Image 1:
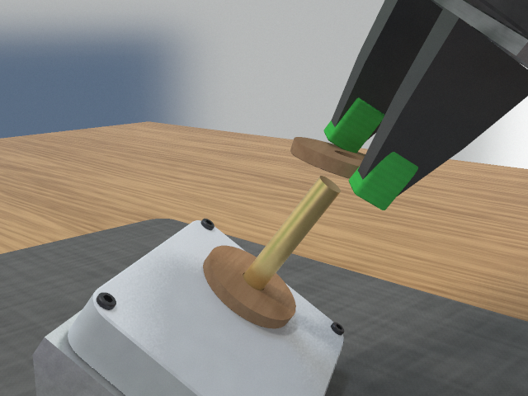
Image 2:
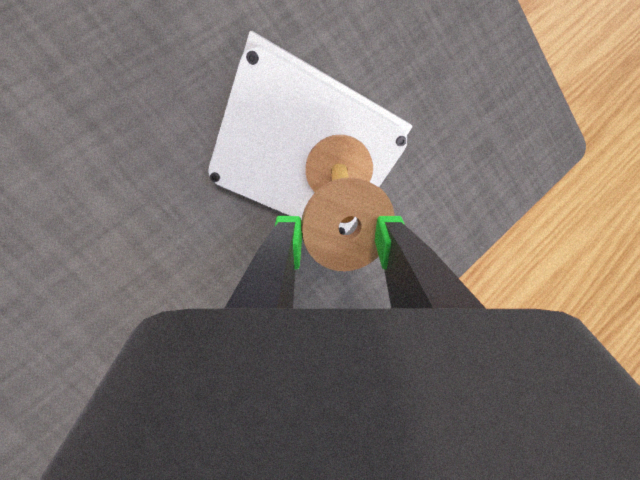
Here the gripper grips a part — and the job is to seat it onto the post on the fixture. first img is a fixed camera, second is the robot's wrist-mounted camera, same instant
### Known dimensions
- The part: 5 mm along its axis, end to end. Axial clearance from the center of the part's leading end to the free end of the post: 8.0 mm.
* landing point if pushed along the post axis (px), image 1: (330, 184)
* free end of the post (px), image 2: (345, 214)
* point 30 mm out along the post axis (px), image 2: (350, 254)
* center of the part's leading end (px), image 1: (343, 168)
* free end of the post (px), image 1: (330, 184)
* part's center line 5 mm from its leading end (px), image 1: (347, 155)
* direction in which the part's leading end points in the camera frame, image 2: [-0.22, -0.34, 0.91]
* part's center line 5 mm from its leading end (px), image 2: (350, 227)

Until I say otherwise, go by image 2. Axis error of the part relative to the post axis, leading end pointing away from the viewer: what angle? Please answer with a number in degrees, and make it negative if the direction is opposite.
13

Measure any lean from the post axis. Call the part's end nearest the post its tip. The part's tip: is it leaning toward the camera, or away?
away
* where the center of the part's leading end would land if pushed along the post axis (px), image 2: (345, 215)
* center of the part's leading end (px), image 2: (346, 224)

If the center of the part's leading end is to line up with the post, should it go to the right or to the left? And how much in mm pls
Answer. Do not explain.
0.0 mm
